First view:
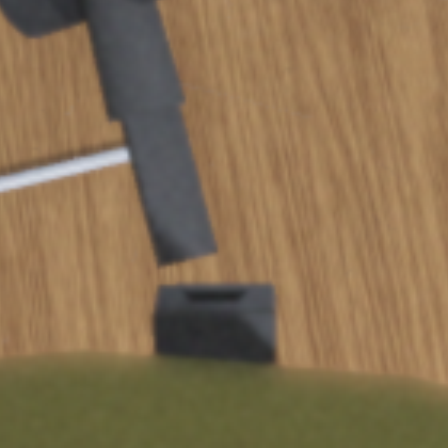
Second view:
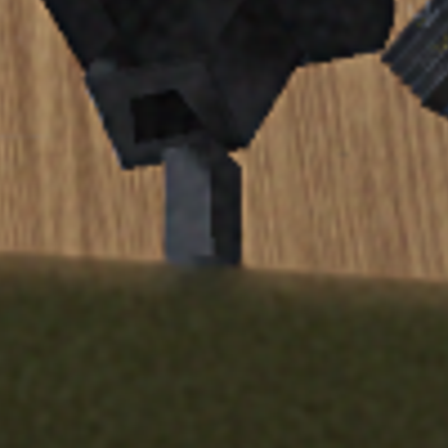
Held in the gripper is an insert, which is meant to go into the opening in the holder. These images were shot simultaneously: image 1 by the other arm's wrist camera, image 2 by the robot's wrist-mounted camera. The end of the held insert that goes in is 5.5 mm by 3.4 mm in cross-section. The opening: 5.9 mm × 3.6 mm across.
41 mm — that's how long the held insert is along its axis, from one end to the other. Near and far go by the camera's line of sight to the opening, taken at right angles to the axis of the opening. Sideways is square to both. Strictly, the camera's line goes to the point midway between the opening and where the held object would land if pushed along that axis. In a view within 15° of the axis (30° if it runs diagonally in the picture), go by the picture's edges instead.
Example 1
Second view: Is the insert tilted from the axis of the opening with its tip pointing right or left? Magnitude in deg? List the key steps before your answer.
Tip at (196, 159)
10 mm back along its center line: (196, 255)
If it were straight, that would be at (148, 234)
The difference has a component of 51.8 px right
At about 14.71 px/mm, that's 51.8 / 14.71 = 3.5 mm
Its back end leans asin(3.5 / 10) = 20° that way, so its tip points left
Final answer: Left, 20°
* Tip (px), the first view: (185, 261)
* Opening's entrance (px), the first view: (215, 295)
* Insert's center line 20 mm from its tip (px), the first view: (127, 37)
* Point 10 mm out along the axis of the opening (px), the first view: (214, 181)
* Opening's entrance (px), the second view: (162, 116)
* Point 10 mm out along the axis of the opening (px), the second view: (112, 189)
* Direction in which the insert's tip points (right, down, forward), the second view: [-0.01, -0.62, 0.78]
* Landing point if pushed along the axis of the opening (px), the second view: (206, 142)
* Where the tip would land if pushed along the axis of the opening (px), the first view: (186, 286)

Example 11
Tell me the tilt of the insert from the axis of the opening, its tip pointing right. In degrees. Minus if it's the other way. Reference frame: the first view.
14

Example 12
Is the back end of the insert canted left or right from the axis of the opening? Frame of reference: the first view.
Left

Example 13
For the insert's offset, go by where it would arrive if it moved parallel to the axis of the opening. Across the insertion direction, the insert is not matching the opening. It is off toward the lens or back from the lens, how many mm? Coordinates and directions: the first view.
Back from the lens, 2.8 mm.

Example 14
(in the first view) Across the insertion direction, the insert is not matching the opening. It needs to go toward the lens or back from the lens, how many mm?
Toward the lens, 2.8 mm.
